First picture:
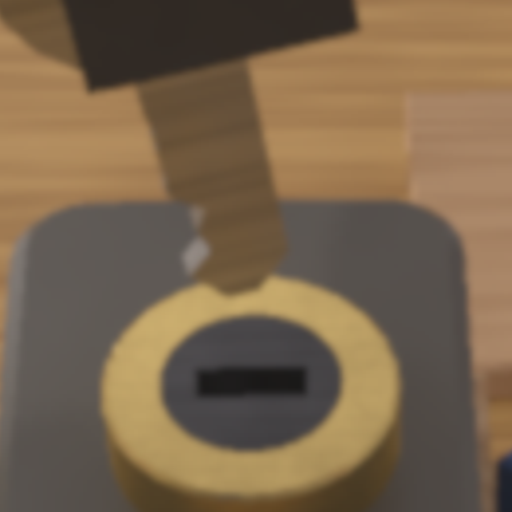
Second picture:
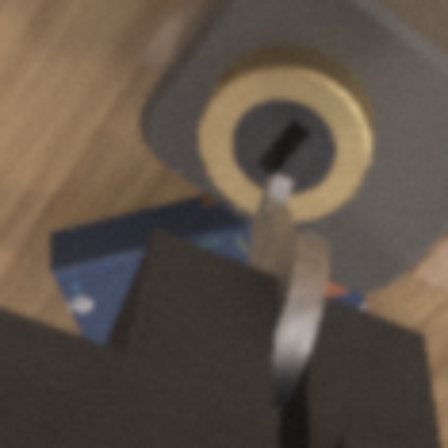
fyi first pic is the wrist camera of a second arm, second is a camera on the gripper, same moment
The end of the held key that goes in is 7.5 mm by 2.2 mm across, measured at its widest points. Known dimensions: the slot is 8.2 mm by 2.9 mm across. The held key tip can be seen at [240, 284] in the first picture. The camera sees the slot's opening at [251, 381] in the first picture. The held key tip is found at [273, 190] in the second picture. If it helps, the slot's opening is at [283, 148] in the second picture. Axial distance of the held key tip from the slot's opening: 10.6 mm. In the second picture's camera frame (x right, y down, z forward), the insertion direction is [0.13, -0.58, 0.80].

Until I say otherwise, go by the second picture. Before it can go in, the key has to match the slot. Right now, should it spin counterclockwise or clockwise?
clockwise
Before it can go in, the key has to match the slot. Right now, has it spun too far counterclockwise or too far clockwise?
counterclockwise
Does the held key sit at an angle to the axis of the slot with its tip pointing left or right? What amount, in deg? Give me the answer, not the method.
left, 6°
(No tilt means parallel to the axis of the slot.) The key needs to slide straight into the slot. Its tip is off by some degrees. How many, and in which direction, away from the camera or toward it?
5 degrees, away from the camera.
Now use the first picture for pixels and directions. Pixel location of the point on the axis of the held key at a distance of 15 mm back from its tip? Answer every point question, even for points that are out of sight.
[202, 124]
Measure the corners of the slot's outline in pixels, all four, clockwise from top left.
[195, 368], [307, 365], [308, 395], [194, 398]
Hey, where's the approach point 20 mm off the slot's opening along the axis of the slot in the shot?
[237, 193]
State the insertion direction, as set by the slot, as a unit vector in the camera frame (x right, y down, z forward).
[-0.11, 0.63, 0.77]
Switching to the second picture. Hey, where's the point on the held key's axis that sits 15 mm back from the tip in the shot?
[269, 253]
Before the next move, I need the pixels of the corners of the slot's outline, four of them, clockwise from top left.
[293, 118], [312, 132], [273, 177], [255, 163]
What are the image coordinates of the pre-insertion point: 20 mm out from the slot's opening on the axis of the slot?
[259, 232]
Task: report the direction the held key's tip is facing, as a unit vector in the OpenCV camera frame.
[0.01, -0.54, 0.84]
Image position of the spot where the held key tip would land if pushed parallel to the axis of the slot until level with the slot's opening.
[285, 147]
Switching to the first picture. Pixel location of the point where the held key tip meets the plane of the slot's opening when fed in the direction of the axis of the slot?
[248, 380]
